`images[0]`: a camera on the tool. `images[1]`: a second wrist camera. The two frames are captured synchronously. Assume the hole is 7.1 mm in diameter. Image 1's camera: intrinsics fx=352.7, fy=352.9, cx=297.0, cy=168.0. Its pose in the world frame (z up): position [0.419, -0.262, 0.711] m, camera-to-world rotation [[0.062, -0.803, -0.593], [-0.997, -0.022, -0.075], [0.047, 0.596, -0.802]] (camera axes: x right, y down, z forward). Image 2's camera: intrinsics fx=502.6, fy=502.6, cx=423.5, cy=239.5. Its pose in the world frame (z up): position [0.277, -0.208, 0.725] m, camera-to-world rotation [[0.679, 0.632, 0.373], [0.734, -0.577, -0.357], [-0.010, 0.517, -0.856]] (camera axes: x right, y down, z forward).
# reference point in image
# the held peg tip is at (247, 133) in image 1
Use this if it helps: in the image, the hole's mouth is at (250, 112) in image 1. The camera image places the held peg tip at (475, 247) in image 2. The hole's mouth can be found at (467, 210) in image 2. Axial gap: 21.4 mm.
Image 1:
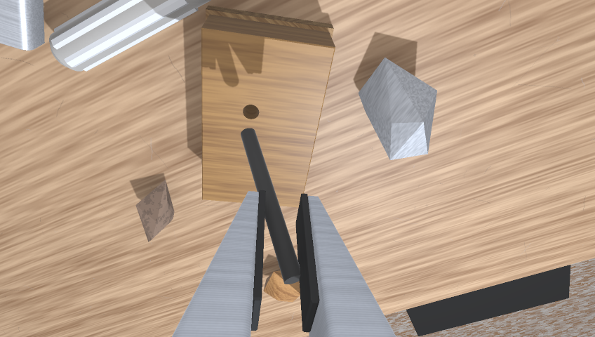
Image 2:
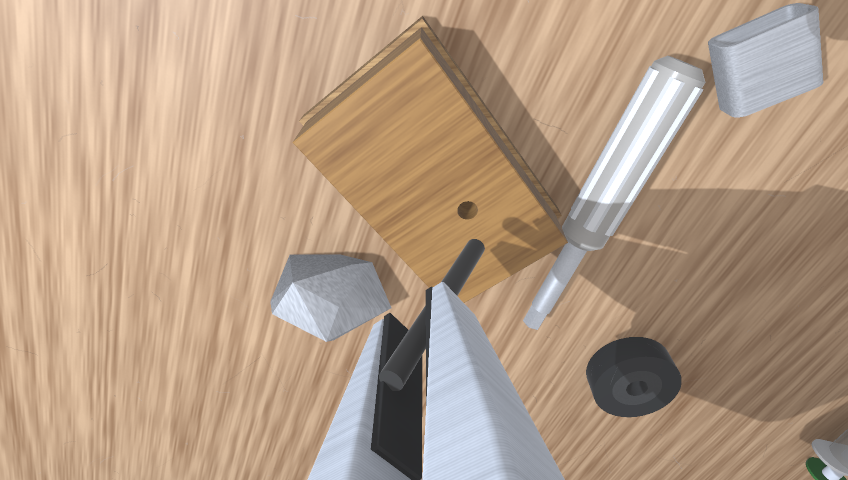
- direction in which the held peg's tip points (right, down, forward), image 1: [-0.30, -0.77, 0.57]
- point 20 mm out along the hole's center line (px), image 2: (471, 240)

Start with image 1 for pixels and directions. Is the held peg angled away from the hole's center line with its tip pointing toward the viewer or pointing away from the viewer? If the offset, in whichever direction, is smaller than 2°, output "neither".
toward

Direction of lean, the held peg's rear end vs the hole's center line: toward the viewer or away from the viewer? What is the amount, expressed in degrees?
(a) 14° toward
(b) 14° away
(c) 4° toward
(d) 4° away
b
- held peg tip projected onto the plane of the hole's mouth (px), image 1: (251, 107)
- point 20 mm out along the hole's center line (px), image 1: (247, 135)
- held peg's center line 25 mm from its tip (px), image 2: (447, 291)

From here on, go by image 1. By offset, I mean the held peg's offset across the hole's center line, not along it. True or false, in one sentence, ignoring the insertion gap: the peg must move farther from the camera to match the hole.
True, it must move farther from the camera.
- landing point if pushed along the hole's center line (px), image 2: (470, 214)

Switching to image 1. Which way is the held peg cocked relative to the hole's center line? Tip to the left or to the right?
left
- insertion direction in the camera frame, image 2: [0.01, -0.52, 0.86]

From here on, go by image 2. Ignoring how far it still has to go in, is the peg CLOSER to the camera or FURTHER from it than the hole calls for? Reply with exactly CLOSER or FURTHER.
FURTHER
